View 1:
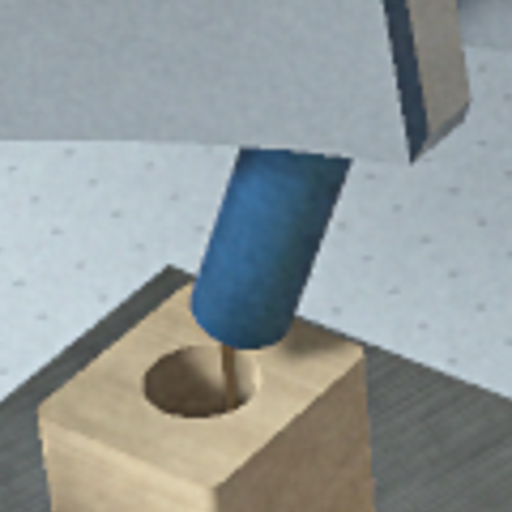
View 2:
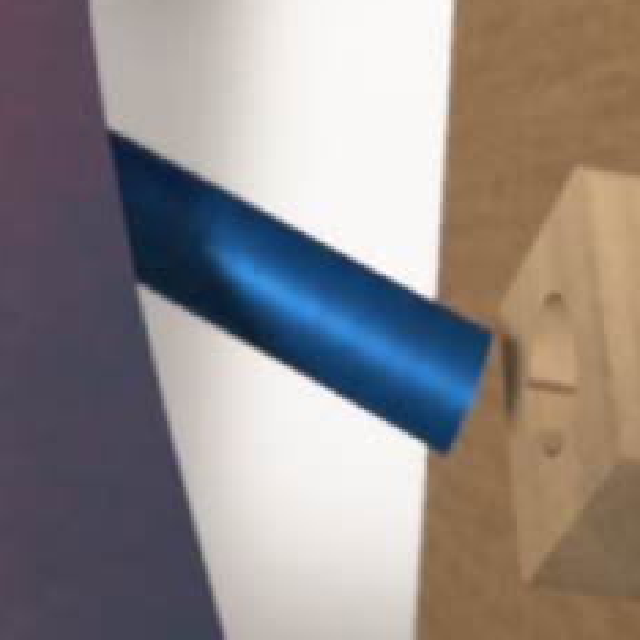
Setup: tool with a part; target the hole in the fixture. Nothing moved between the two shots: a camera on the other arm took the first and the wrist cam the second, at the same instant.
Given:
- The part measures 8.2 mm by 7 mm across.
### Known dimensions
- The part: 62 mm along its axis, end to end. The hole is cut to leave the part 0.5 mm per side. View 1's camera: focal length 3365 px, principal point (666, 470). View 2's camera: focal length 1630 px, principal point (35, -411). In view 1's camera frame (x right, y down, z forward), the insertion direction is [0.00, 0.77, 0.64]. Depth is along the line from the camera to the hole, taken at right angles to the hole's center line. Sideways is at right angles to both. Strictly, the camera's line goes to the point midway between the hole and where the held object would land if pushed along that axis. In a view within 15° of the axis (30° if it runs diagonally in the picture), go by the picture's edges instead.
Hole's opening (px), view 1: (202, 380)
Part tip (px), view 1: (241, 309)
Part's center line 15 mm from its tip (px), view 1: (293, 162)
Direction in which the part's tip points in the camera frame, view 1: [-0.32, 0.59, 0.74]
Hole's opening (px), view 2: (552, 373)
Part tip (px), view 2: (468, 393)
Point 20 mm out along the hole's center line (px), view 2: (178, 312)
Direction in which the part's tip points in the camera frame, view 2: [0.87, 0.36, -0.33]
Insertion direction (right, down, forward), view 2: [0.99, 0.14, -0.05]
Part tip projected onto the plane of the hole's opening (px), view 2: (529, 403)
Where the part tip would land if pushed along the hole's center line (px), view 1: (245, 348)
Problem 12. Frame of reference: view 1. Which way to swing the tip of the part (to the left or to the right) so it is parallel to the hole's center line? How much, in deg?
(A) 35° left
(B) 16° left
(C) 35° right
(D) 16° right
D
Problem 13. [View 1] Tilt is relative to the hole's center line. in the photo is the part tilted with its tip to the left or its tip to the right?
left
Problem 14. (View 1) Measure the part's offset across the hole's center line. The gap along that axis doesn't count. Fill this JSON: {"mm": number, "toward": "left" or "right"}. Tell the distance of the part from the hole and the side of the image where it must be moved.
{"mm": 3.1, "toward": "left"}
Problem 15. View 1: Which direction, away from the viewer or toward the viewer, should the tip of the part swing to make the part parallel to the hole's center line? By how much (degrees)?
Toward, 15°
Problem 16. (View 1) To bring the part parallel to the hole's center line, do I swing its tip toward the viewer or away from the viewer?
Toward
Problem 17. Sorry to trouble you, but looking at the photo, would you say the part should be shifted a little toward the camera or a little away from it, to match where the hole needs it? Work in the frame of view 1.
toward
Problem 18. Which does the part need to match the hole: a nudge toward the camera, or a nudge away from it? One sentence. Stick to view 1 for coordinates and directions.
It needs a nudge toward the camera.
